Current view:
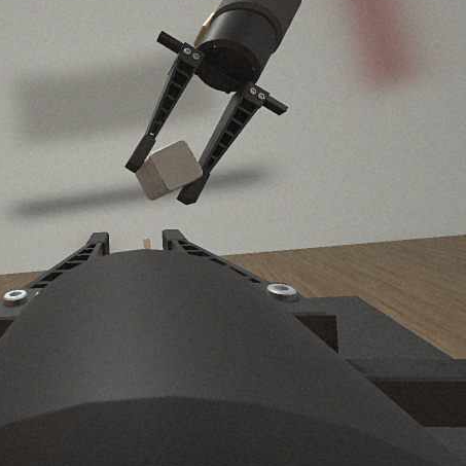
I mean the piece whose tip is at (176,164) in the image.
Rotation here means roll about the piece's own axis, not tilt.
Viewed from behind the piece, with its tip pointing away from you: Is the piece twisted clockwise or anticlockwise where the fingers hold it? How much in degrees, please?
32° anticlockwise
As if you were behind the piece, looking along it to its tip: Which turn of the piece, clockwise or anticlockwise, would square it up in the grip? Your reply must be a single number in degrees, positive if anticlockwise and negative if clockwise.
-32
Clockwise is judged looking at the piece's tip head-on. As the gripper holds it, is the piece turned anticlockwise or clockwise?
Clockwise
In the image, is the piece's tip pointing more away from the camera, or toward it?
Toward
